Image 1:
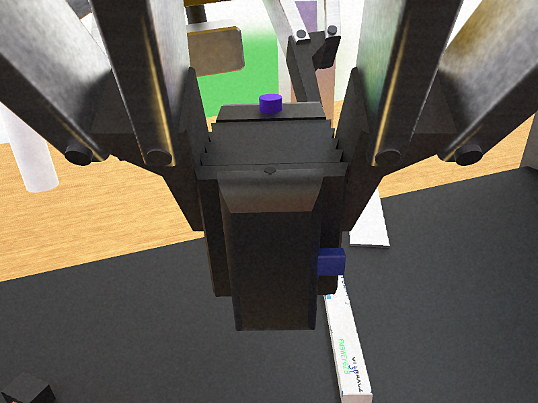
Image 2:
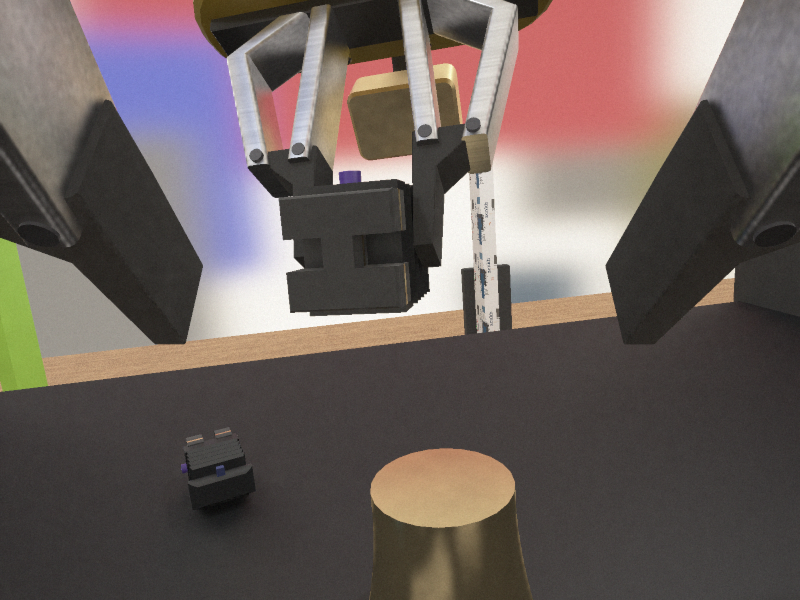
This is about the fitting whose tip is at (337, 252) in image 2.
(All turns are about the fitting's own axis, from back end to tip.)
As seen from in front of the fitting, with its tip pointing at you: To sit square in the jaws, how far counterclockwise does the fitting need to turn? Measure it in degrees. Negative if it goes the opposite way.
2

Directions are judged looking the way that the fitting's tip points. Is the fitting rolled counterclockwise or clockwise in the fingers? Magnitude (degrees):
2 degrees counterclockwise

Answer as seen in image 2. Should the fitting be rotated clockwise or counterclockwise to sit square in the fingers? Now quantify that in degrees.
2 degrees counterclockwise

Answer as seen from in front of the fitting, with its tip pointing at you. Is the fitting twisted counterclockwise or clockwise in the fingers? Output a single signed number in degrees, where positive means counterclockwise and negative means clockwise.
-2
